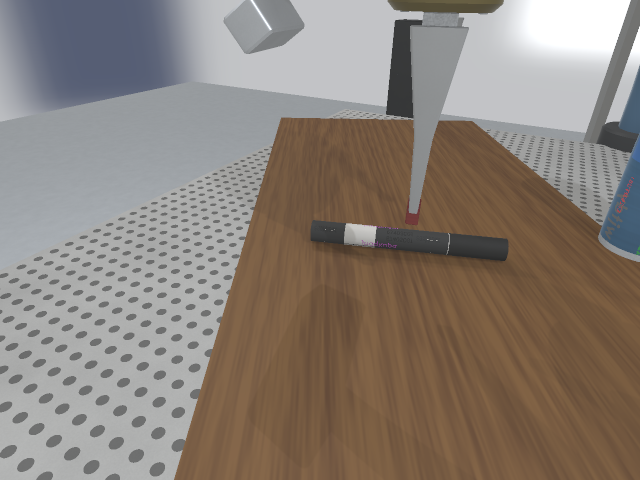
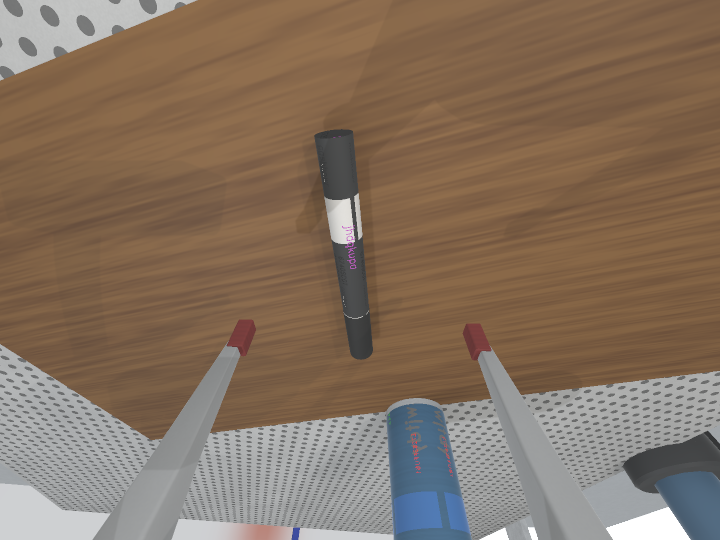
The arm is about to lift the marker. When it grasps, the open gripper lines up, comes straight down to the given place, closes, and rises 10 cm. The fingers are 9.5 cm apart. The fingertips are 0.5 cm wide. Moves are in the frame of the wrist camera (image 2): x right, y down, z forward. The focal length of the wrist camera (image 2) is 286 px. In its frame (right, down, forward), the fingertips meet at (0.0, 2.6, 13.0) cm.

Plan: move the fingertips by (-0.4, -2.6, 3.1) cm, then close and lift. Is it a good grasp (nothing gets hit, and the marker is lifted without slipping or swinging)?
Yes.

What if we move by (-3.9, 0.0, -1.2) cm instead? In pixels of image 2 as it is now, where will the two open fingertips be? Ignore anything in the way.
(148, 330) and (378, 334)

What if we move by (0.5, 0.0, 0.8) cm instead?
(270, 321) and (467, 324)
